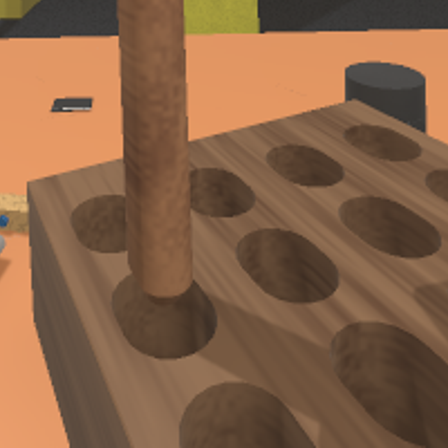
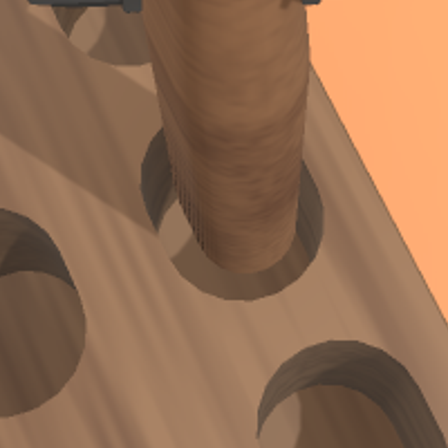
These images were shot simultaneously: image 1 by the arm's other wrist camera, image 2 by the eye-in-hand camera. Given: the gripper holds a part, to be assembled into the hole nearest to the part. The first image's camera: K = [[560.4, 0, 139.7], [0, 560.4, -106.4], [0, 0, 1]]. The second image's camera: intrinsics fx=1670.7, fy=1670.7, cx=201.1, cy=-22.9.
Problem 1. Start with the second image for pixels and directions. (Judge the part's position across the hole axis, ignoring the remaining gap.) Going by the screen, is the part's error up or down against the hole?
The error is down on the screen.
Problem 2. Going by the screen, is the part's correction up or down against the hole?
The correction is up on the screen.
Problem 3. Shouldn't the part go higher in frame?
Yes
